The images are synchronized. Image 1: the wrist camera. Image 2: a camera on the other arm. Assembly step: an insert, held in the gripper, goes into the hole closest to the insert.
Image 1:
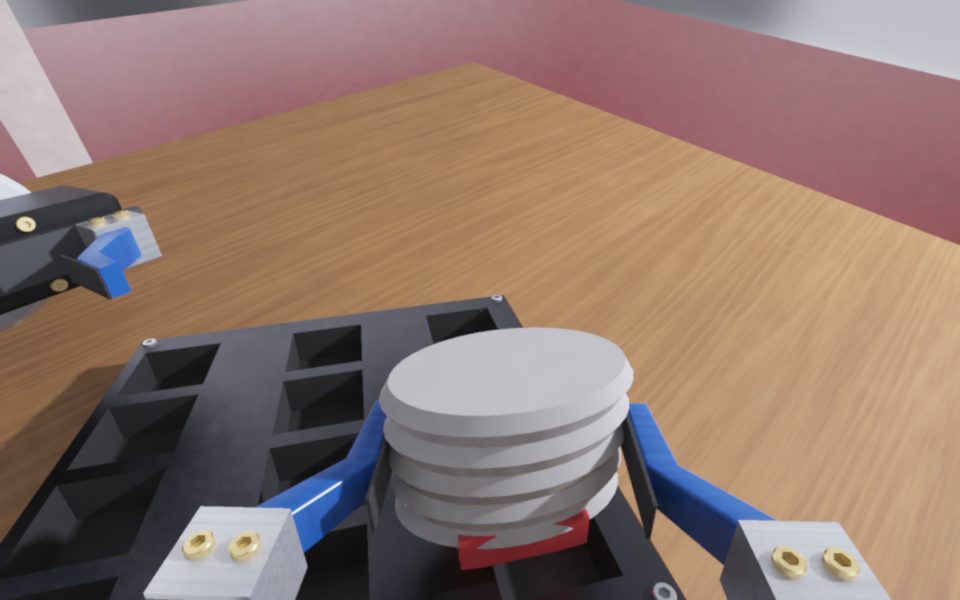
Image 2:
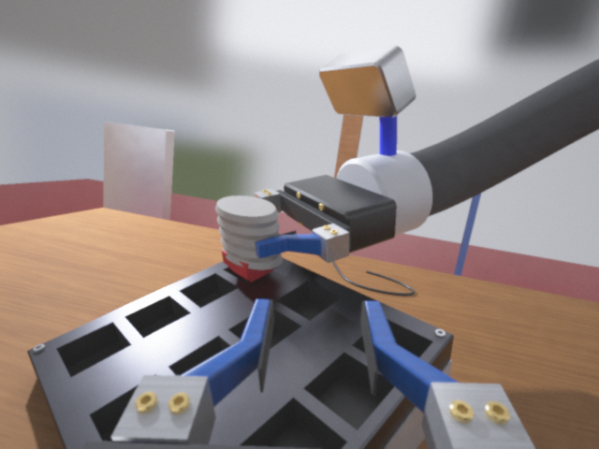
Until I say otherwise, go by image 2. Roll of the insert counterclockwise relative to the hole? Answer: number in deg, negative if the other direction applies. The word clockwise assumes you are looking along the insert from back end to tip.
-1
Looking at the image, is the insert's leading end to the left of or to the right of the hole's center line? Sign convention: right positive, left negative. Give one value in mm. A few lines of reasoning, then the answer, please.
Tip at [253, 271], hole at [250, 268]
Gap along the axis ≈ 1.6 mm
Pushed straight in, it lands at [254, 273]
Its miss has a component of 2.6 px right
Scale that way ≈ 1.33 px/mm
Offset = 2.6 / 1.33 = 2.0 mm
Answer: 2.0
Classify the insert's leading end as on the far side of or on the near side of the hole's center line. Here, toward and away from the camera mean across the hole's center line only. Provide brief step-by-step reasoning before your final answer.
Image 2: tip at [253, 271], hole at [250, 268]
Image 1: tip at [508, 526], hole at [543, 535]
Let g be the gap along the axis, d the offset away from image 2's camera, and s the offset to the right in image 2
s ≈ 1.9 mm
In image 2 it looks -3.2 mm out along the axis: 0.87 g + 0.5 d = -3.2
In image 1 it looks -9.5 mm across the axis (right is positive): 0.98 d - 0.21 s = -9.5
Solving: g = 1.7 mm, d = -9.3 mm
Answer: near side
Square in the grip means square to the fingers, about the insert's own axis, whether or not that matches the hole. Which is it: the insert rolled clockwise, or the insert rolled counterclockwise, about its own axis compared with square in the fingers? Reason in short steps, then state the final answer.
Across its tip, its midline runs from [243, 277] to [263, 266]
Square in the fingers, that would run from [241, 275] to [265, 268]
So it's rolled about 15° counterclockwise
Answer: counterclockwise
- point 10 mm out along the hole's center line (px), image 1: [545, 509]
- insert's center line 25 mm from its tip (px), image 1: [509, 459]
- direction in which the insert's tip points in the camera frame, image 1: [0.02, 0.89, 0.46]
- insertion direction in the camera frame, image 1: [0.02, 0.89, 0.46]
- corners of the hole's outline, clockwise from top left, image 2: [222, 269], [254, 254], [278, 266], [246, 283]
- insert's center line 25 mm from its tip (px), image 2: [249, 241]
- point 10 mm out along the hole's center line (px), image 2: [249, 256]
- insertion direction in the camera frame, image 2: [0.06, 0.92, 0.40]
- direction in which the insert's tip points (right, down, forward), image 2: [0.06, 0.92, 0.40]
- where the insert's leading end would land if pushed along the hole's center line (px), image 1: [508, 530]
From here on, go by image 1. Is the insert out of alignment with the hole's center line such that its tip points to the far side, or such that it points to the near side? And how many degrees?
0 degrees
